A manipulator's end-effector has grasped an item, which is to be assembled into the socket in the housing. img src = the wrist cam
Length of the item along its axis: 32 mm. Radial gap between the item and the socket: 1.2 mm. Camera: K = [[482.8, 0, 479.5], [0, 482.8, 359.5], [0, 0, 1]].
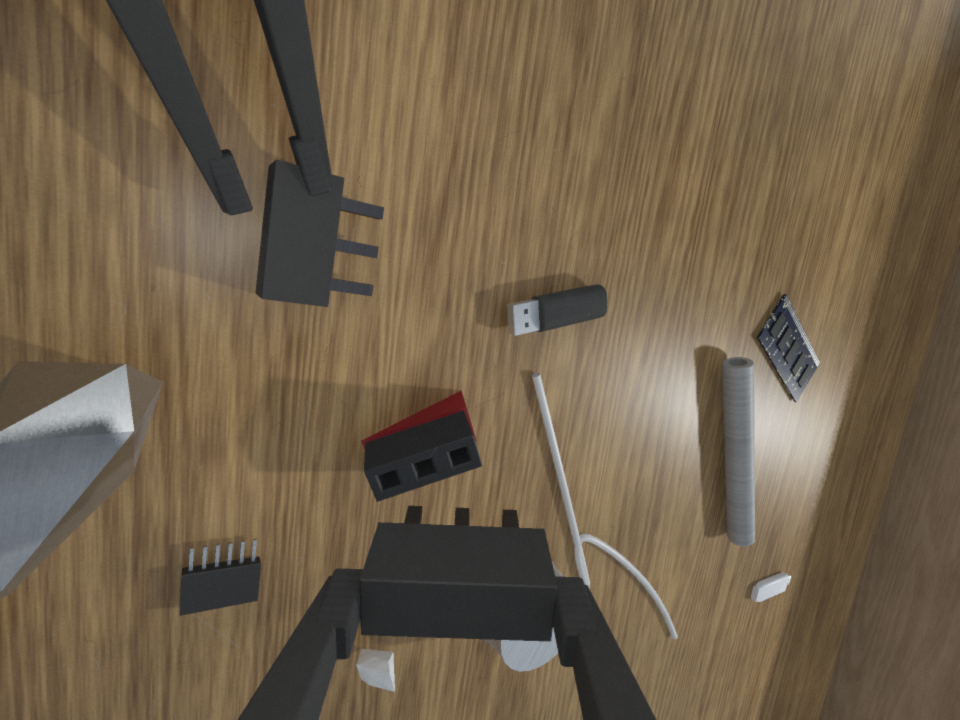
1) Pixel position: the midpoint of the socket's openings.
(424, 469)
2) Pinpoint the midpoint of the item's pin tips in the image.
(462, 513)
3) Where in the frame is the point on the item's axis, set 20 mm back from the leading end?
(459, 567)
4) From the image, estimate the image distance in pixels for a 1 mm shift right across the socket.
3.1
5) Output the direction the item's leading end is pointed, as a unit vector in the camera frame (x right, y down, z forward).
[-0.01, -0.27, 0.96]
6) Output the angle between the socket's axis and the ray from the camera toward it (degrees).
33
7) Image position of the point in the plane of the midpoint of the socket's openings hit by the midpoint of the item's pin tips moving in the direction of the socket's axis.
(444, 444)
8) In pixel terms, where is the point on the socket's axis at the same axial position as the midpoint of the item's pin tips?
(437, 543)
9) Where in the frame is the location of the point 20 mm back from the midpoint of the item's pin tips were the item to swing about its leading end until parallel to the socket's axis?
(477, 571)
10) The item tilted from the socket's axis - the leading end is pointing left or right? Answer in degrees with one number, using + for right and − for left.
10
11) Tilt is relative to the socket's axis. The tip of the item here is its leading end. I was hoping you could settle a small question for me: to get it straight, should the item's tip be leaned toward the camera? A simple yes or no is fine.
Yes
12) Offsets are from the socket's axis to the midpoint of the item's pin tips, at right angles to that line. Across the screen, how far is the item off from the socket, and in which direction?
7.8 mm to the right
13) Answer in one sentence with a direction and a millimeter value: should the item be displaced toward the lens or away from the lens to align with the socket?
It should be displaced 7.3 mm away from the lens.
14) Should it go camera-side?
No.
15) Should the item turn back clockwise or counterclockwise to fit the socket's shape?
counterclockwise
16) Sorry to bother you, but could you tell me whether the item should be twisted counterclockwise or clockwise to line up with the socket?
Counterclockwise
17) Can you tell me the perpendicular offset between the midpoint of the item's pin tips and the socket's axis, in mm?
10.7
